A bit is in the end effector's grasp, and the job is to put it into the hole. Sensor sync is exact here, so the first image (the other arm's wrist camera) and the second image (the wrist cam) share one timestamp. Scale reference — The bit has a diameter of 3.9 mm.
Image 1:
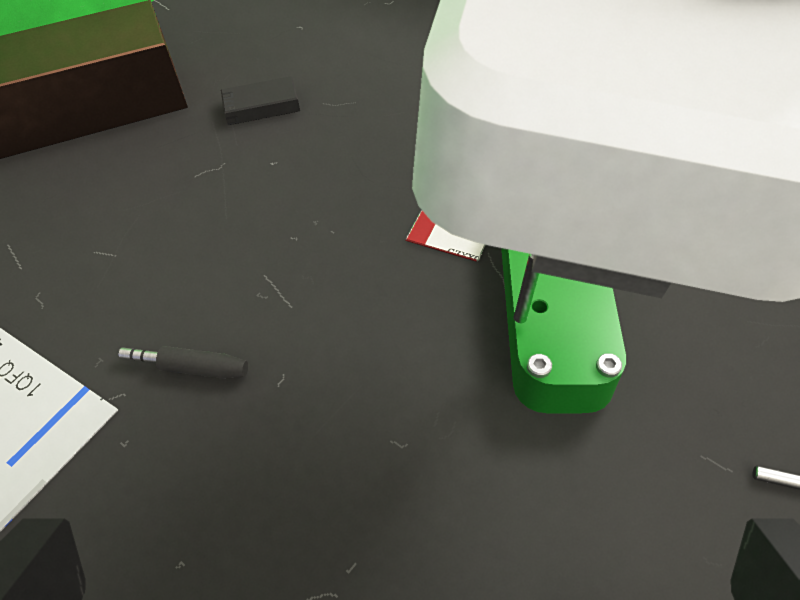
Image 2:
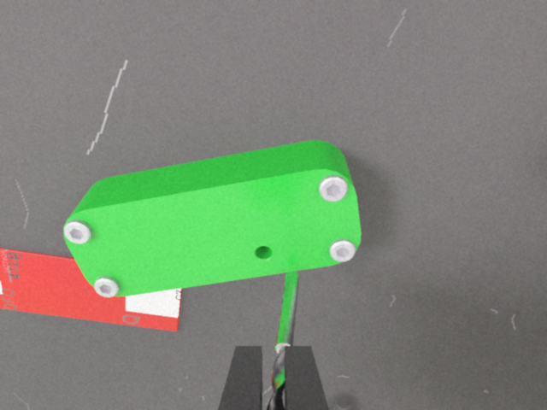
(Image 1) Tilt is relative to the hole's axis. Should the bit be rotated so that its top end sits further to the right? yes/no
no
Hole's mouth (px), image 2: (263, 253)
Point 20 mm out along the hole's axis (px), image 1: (548, 264)

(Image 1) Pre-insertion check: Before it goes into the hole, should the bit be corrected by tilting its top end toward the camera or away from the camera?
Its top end should be tilted 6° toward the camera.

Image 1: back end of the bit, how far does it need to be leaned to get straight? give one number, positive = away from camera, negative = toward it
-6°
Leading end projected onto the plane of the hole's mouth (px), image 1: (518, 324)
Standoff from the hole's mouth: 0.31 cm
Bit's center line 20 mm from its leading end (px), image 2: (286, 328)
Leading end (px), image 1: (519, 319)
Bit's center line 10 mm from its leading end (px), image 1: (525, 296)

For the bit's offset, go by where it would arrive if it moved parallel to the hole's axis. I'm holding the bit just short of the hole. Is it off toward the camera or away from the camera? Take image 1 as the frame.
It's off toward the camera.

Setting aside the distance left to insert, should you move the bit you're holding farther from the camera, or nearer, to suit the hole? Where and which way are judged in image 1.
Farther
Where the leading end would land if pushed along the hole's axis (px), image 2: (292, 268)
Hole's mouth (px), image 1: (539, 306)
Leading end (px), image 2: (292, 276)

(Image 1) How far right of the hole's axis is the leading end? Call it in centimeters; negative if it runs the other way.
-0.50
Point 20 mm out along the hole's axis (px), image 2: (261, 306)
